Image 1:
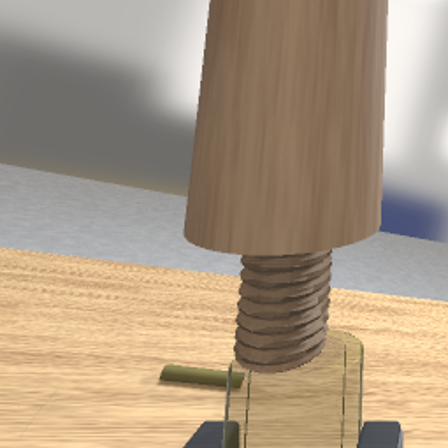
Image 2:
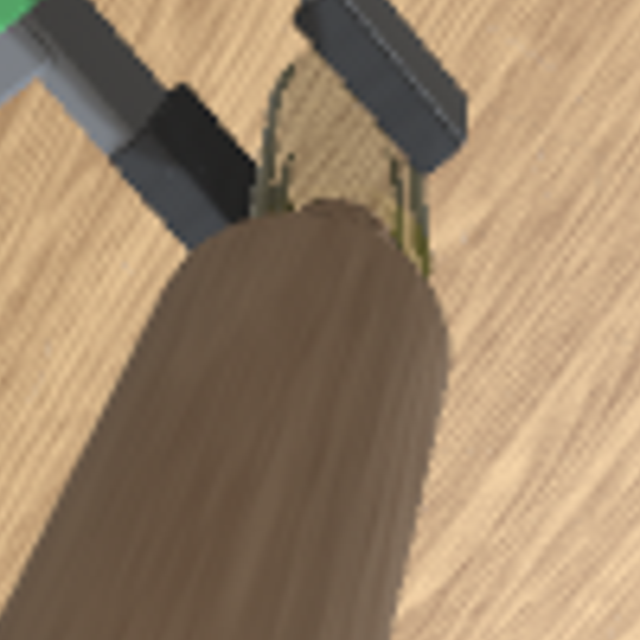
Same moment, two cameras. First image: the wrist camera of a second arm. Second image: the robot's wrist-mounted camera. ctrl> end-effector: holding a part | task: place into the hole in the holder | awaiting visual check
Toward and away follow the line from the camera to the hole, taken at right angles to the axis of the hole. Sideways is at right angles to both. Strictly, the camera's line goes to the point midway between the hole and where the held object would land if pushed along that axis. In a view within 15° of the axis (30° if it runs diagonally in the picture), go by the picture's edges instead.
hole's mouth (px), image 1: [300, 353]
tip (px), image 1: [282, 347]
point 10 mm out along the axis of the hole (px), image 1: [302, 297]
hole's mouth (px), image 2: [337, 271]
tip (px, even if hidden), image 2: [335, 254]
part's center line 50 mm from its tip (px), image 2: [242, 516]
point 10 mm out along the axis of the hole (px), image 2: [334, 316]
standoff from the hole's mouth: 2 mm
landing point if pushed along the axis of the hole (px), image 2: [336, 245]
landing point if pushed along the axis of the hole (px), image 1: [281, 360]
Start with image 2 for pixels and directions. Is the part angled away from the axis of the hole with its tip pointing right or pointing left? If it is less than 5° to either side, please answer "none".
right
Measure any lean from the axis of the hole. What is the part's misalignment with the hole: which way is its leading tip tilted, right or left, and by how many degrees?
Right, 8 degrees
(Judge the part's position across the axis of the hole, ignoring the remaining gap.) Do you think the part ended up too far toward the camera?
Yes
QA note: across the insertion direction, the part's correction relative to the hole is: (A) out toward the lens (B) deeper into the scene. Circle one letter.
B
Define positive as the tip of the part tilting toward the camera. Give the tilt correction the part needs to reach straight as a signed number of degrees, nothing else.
3
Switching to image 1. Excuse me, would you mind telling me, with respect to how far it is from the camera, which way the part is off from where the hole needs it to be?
Too near the camera
